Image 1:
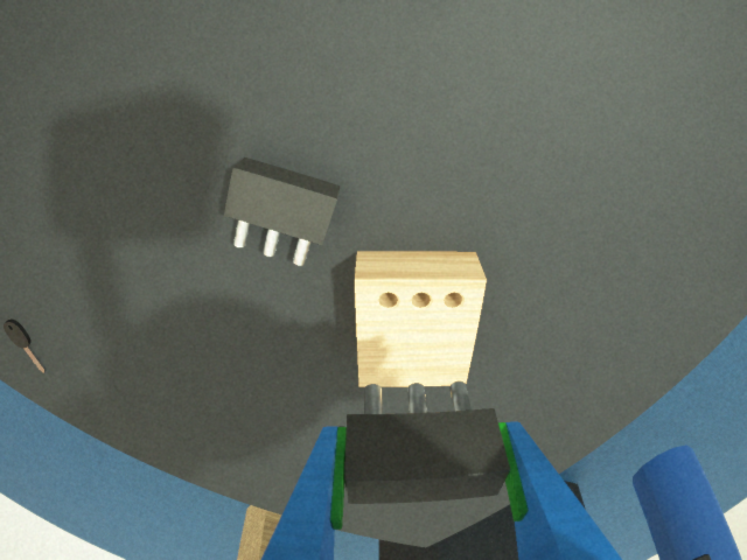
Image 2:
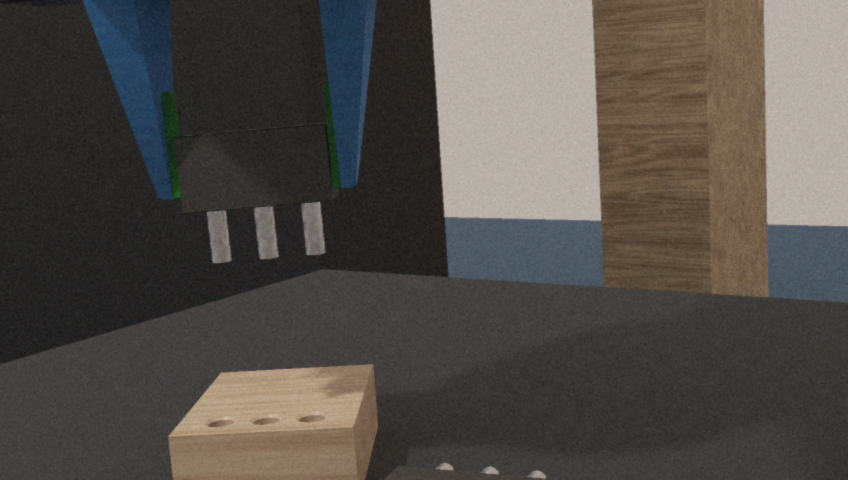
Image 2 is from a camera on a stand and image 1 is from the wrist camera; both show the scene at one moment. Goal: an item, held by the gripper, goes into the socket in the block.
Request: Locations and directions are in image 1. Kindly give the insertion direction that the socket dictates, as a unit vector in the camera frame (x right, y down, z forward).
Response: [0.00, -0.54, 0.84]
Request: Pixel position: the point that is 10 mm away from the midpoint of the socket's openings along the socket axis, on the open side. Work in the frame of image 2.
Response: (262, 382)
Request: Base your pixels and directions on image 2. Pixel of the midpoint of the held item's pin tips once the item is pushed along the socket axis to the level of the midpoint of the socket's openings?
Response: (284, 420)
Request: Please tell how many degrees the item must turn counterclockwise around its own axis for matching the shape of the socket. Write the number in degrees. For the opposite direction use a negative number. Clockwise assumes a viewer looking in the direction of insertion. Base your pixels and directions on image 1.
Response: 0
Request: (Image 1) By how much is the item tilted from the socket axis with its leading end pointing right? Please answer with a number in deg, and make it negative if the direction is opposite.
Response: -1
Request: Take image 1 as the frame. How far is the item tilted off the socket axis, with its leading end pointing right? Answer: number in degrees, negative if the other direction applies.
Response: -1
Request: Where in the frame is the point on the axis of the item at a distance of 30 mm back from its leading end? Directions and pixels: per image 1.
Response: (426, 482)
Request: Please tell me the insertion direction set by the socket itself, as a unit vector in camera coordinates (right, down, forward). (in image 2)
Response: [0.07, 0.99, 0.15]
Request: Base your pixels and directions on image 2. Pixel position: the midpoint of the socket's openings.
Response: (266, 419)
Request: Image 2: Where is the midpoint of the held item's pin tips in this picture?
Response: (268, 257)
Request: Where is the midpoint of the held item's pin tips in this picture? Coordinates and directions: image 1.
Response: (415, 388)
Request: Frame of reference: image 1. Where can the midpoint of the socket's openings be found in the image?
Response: (421, 301)
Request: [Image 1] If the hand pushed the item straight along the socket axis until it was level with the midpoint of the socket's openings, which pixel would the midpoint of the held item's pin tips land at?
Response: (407, 298)
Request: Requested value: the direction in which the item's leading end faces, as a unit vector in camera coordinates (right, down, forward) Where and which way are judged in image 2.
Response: [0.09, 0.99, 0.14]
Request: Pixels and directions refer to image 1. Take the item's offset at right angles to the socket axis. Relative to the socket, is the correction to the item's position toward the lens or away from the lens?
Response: Away from the lens
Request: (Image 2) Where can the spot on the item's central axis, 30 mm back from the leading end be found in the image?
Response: (255, 138)
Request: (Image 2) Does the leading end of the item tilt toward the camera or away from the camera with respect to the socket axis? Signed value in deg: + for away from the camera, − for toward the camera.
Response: -1
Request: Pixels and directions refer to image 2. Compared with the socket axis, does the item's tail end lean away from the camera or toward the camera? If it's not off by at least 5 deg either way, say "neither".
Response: neither
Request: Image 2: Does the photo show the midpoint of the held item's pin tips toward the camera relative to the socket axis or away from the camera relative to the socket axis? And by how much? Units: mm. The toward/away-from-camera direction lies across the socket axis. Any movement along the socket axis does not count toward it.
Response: toward, 2.6 mm
